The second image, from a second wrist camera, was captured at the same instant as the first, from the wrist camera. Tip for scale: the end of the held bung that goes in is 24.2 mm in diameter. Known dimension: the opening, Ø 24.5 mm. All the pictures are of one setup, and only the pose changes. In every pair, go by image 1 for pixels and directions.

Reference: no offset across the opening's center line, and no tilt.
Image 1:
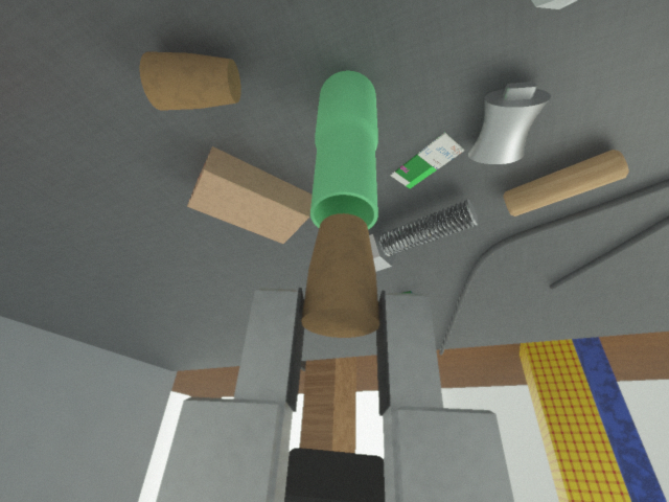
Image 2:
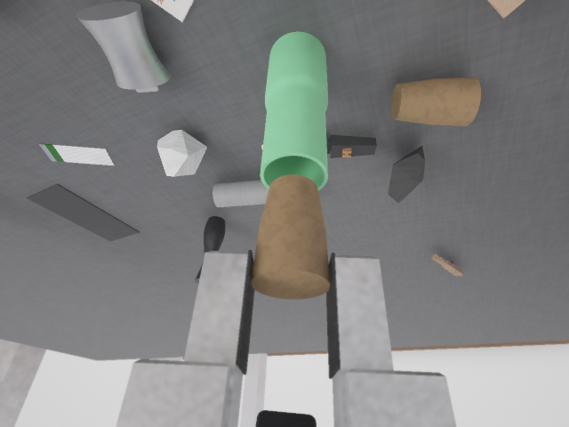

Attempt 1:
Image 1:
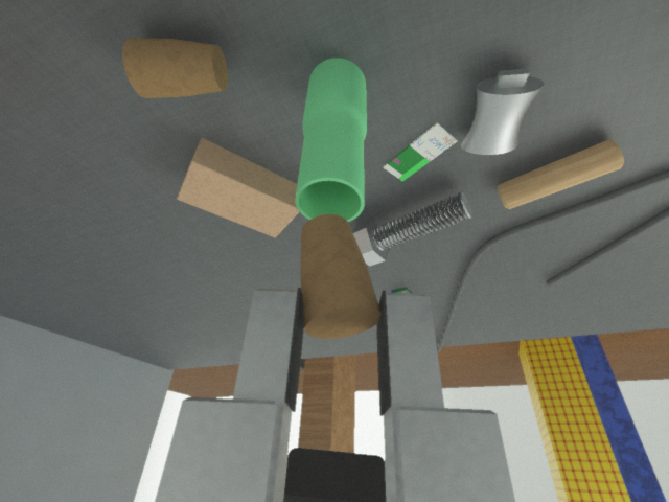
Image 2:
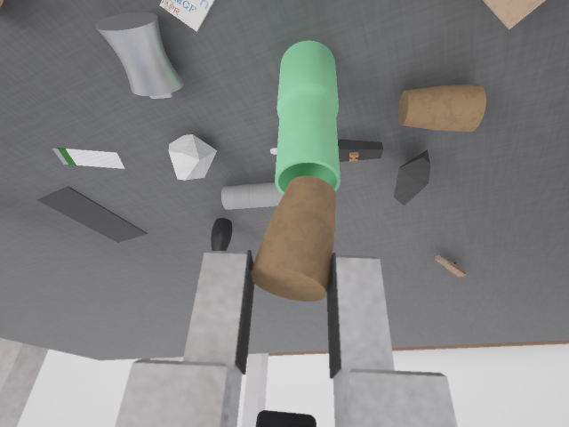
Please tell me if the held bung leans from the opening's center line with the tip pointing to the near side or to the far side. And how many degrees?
1° to the far side
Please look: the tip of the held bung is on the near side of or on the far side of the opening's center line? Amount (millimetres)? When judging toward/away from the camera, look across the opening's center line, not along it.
5.5 mm to the far side
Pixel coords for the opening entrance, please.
(329, 203)
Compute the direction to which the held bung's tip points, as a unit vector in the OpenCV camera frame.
[-0.17, -0.82, 0.55]

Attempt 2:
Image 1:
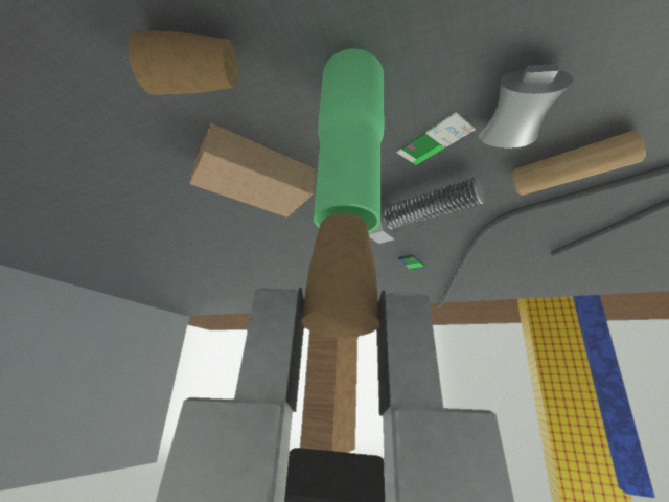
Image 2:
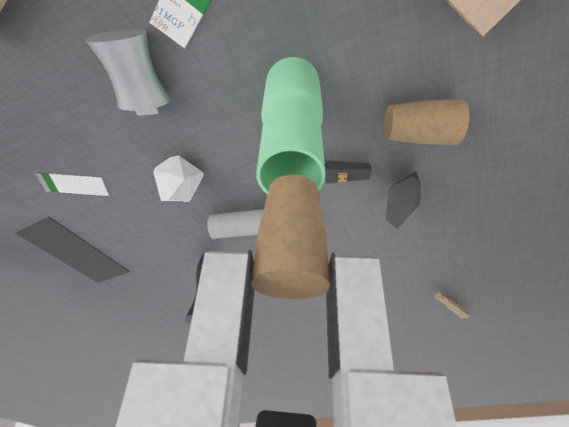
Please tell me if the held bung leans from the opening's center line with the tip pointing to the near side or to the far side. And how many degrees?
11° to the far side
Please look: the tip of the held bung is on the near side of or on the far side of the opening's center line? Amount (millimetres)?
2.8 mm to the near side
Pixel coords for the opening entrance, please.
(346, 221)
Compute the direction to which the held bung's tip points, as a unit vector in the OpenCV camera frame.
[0.04, -0.83, 0.56]

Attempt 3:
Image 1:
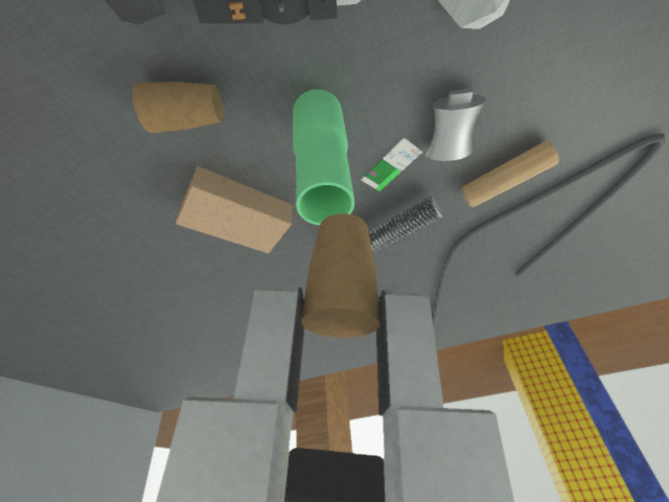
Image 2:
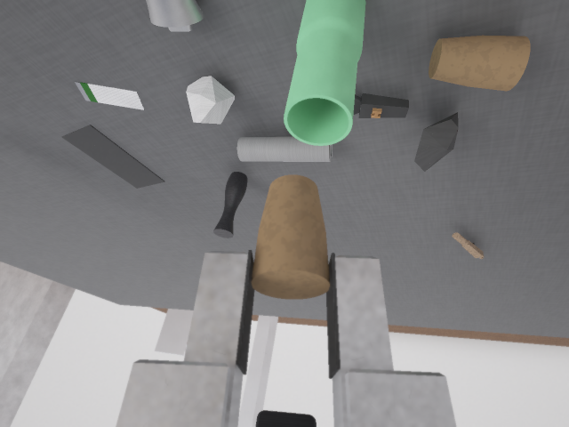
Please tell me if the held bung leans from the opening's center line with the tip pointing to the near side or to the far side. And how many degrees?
4° to the near side
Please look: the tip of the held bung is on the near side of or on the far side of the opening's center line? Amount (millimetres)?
10.9 mm to the near side
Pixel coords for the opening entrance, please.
(325, 205)
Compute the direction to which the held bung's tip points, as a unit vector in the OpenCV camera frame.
[0.04, -0.83, 0.56]

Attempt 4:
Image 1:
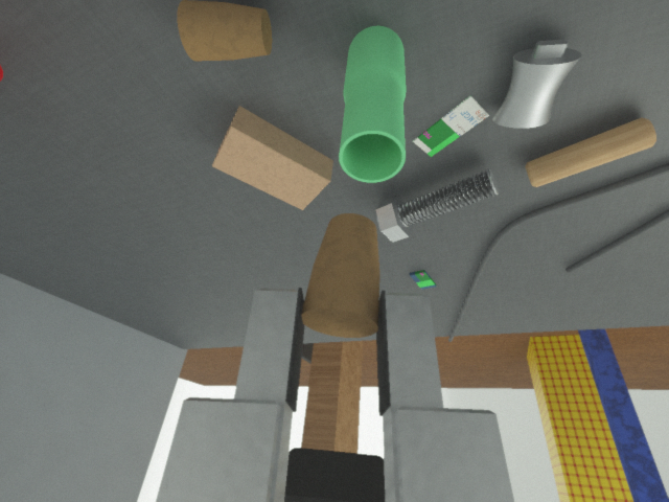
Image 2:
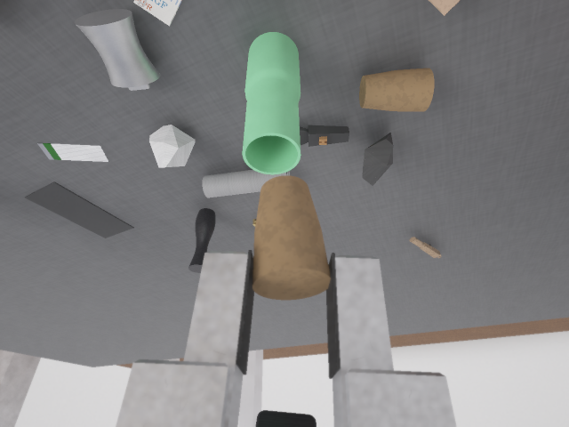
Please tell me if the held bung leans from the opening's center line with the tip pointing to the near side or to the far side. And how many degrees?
1° to the near side
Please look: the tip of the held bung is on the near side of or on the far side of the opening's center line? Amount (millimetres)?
9.7 mm to the far side
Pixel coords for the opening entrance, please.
(371, 158)
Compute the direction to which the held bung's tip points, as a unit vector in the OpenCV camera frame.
[0.14, -0.84, 0.53]

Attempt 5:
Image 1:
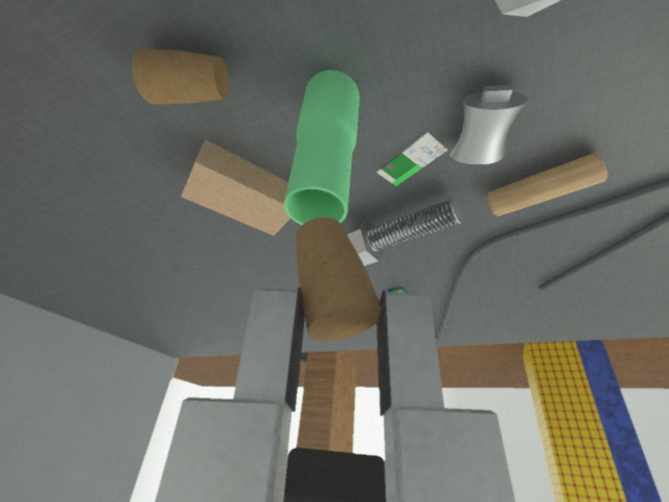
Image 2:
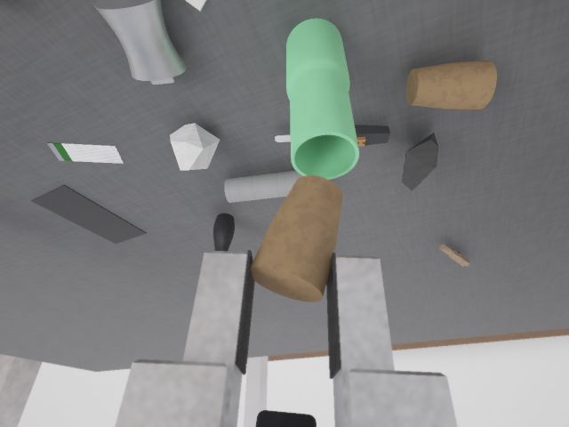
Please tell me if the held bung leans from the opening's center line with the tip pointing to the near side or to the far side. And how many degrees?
7° to the far side
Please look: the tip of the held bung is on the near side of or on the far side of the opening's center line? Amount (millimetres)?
3.2 mm to the near side
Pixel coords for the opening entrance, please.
(315, 209)
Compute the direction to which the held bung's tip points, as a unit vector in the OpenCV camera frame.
[-0.25, -0.77, 0.58]
